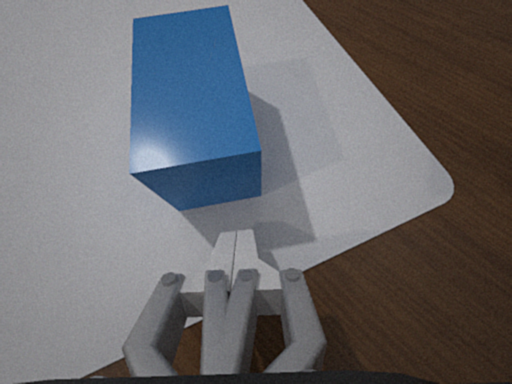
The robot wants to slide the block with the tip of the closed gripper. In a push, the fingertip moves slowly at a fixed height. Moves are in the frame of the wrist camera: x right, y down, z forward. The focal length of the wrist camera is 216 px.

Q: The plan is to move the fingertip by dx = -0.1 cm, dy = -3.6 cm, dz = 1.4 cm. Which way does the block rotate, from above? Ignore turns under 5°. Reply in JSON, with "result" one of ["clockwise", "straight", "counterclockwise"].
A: {"result": "counterclockwise"}
